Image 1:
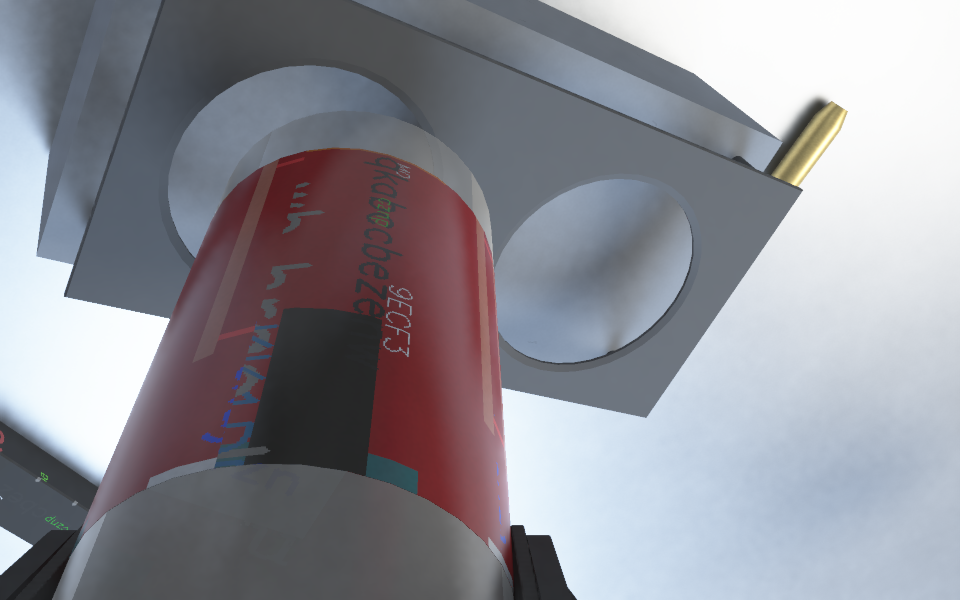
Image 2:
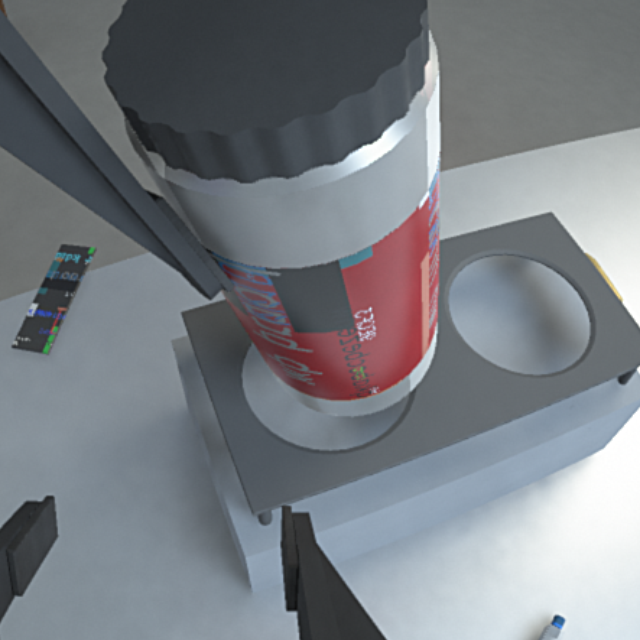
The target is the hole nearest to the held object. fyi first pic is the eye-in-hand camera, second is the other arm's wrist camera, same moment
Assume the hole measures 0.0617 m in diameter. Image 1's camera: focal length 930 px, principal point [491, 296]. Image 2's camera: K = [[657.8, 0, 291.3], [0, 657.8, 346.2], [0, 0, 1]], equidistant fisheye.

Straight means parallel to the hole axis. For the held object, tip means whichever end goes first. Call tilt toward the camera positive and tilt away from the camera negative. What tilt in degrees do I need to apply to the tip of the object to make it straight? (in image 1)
+4°
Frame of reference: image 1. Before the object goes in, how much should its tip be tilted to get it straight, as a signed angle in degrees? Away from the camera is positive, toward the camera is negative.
-4°
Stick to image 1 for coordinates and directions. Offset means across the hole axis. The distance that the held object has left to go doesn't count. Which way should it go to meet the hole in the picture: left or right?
Left
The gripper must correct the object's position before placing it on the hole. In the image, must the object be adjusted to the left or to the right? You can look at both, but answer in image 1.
To the left
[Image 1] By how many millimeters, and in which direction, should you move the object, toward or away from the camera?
3.9 mm toward the camera
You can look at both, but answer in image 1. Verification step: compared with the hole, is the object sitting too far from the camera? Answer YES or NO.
YES
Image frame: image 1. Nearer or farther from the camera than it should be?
farther
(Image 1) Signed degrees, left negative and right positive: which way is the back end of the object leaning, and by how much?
-16°
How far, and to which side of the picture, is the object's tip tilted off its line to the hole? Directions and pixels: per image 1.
16° to the right
